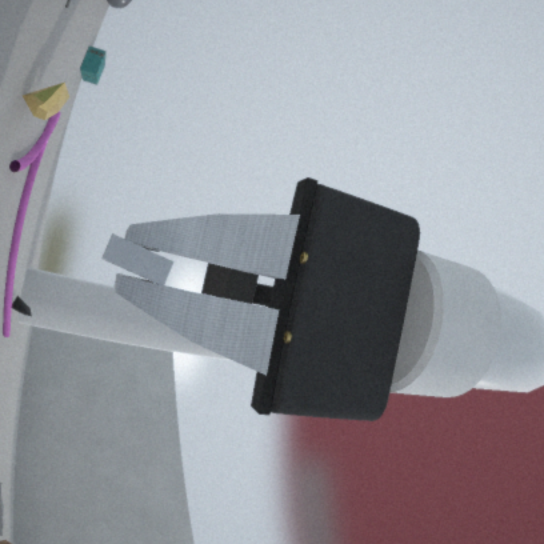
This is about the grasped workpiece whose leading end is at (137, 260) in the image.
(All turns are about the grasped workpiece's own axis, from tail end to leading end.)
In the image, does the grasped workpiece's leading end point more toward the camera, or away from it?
Toward

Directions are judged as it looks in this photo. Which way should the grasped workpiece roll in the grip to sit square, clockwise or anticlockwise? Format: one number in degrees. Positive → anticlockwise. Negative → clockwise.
11

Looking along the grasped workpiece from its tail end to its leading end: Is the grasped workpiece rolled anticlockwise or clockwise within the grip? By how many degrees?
11 degrees anticlockwise
